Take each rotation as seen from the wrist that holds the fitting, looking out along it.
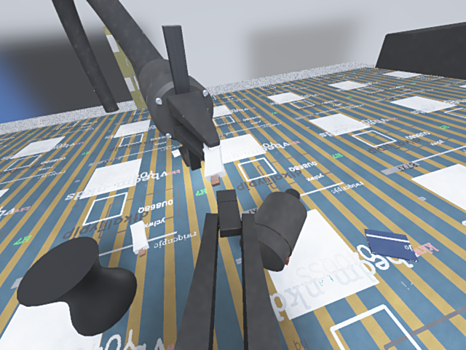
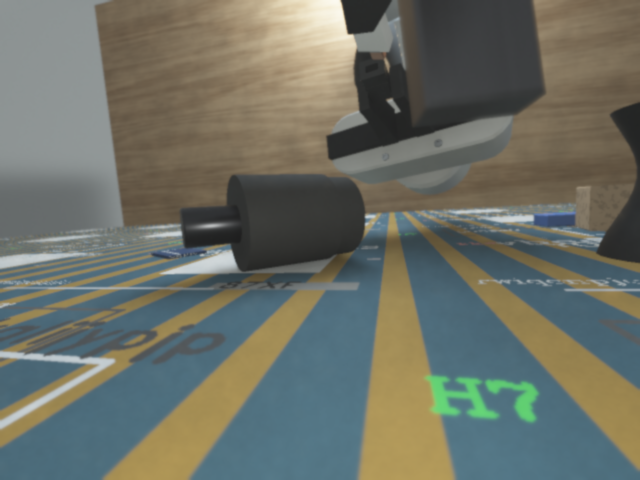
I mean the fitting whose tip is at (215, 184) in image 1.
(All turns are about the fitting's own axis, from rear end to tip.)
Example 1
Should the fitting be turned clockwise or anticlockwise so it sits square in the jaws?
Anticlockwise
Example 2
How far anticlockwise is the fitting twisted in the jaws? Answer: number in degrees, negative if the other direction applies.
-22
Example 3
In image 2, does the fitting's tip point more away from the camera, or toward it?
Away
